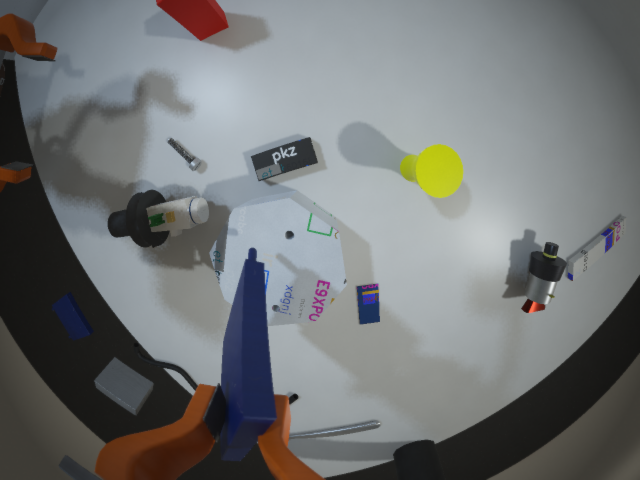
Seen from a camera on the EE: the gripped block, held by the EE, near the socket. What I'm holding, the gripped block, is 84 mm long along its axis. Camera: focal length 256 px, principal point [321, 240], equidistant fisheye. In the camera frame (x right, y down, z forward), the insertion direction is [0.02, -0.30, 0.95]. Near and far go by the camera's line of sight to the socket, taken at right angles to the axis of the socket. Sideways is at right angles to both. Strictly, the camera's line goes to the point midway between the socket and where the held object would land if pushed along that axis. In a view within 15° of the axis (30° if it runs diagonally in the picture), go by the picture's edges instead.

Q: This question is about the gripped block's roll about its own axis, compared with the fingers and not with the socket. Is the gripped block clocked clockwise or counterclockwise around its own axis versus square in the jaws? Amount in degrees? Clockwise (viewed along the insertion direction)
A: Clockwise, 24°
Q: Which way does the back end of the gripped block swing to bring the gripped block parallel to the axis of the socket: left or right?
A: Left
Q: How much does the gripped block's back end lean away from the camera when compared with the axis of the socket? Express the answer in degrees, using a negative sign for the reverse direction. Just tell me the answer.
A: 5
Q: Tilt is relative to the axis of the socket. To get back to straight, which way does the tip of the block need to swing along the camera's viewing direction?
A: Away from the camera
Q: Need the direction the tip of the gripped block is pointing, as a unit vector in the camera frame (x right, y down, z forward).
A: [-0.20, -0.50, 0.84]
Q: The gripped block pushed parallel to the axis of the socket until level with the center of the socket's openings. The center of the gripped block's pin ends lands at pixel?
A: [248, 276]
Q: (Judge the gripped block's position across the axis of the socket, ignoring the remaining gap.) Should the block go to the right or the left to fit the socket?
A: It should go to the right.
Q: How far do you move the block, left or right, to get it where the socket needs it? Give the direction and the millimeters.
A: 16.8 mm right
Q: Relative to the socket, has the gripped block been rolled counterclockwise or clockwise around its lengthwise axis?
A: Clockwise
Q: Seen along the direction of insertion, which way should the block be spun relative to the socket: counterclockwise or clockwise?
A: It should be spun counterclockwise.
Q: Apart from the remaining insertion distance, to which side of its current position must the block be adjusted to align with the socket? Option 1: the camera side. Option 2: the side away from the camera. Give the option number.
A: 1
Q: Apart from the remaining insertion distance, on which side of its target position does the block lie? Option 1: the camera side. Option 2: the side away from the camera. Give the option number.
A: 2
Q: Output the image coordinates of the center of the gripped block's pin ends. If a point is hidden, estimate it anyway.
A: [241, 286]
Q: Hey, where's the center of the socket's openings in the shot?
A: [281, 274]
